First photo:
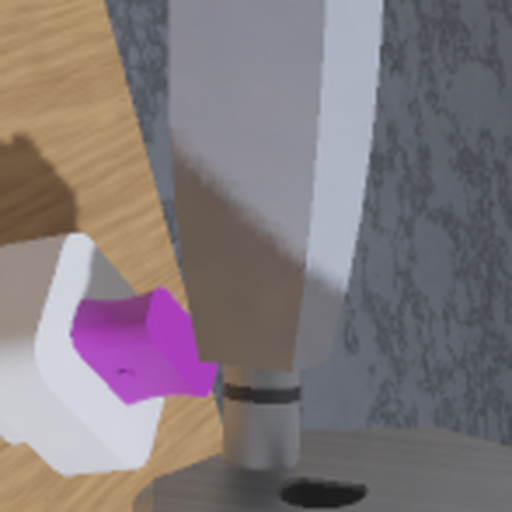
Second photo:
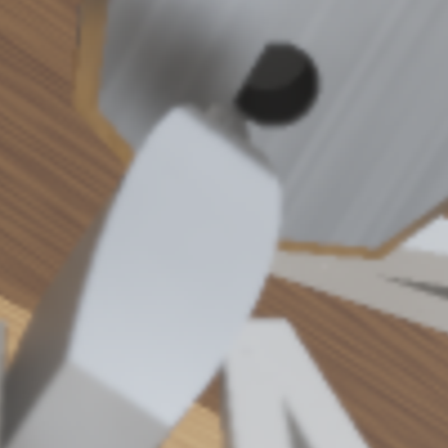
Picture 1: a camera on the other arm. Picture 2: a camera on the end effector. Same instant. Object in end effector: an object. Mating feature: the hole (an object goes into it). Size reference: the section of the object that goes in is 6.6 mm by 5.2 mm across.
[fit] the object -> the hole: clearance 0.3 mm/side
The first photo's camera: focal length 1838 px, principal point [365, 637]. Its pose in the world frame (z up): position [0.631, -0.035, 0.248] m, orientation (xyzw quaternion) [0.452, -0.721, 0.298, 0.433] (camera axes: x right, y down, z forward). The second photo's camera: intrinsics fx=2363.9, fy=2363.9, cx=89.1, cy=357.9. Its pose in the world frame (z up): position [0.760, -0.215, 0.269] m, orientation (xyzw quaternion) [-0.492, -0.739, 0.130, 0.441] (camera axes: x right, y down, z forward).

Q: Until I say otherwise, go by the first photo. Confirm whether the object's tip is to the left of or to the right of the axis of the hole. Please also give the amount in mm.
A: left, 5 mm
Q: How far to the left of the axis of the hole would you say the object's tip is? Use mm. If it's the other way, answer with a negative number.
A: 5
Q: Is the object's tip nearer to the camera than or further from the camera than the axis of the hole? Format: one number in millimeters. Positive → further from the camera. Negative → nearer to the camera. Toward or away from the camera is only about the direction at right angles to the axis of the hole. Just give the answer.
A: 5
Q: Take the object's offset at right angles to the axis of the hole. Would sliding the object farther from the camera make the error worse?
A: Yes
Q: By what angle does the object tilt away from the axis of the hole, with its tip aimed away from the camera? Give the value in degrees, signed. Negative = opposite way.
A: -10
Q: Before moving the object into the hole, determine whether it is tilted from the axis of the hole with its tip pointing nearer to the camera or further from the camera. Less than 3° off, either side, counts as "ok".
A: nearer
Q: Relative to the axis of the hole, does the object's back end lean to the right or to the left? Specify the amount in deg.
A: right, 4°
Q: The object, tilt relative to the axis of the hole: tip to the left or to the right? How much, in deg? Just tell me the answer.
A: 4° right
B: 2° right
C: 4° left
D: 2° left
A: C
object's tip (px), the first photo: [259, 461]
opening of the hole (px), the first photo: [321, 491]
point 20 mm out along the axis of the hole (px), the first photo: [317, 255]
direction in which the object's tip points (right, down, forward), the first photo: [-0.06, 0.96, 0.28]
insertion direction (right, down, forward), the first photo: [0.00, 0.89, 0.45]
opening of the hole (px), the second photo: [274, 85]
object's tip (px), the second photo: [212, 140]
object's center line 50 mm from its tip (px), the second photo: [121, 354]
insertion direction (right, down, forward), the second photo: [0.00, -0.45, 0.89]
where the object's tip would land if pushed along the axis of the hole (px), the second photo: [211, 136]
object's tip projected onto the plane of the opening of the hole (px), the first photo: [260, 472]
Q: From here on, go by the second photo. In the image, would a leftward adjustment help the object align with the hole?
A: No
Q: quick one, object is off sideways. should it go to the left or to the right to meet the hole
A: to the right
